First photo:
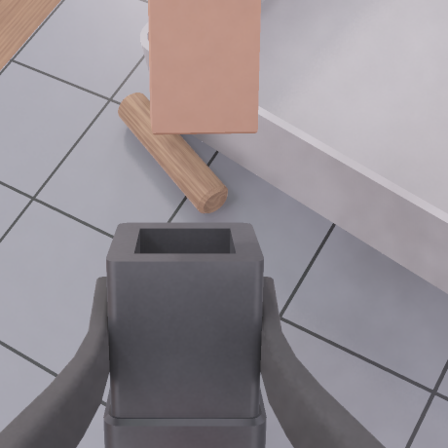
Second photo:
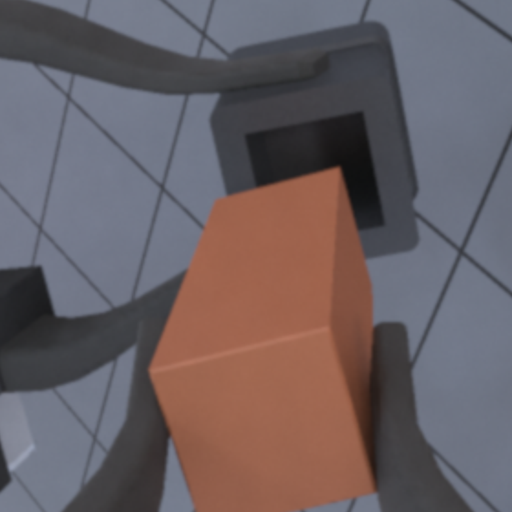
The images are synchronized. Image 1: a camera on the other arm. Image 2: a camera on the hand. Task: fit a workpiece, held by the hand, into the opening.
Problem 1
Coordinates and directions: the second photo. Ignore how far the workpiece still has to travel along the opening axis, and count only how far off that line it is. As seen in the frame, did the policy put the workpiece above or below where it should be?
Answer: Below
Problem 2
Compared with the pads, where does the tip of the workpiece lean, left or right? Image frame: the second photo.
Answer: right
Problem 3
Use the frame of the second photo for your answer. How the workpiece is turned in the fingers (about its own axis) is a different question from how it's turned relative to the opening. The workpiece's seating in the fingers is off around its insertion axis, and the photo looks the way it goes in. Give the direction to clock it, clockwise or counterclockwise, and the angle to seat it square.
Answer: clockwise, 17°
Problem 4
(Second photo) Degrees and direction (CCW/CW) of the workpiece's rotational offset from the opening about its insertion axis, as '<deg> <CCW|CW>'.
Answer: 4 CCW
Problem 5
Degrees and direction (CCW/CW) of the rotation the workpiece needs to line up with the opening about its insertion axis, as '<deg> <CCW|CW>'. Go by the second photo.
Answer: 4 CW
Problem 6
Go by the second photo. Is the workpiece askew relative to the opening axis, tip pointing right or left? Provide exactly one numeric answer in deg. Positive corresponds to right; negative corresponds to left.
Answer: 1
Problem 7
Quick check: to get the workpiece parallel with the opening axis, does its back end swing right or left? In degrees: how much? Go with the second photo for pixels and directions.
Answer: right, 1°
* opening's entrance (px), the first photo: (185, 240)
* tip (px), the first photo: (200, 127)
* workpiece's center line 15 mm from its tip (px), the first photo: (200, 42)
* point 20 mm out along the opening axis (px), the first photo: (185, 139)
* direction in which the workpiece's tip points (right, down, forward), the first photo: [0.00, 0.95, 0.31]
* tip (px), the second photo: (294, 242)
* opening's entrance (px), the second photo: (315, 180)
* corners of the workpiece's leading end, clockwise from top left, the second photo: (215, 198), (339, 166), (372, 285), (251, 315)
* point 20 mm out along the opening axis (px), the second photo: (312, 214)
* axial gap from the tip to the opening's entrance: 22.6 mm
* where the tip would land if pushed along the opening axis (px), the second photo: (299, 201)
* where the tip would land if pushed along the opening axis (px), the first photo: (200, 244)
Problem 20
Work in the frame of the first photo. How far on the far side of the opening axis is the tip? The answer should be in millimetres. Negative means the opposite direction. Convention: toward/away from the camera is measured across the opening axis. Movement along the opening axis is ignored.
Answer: -3.2
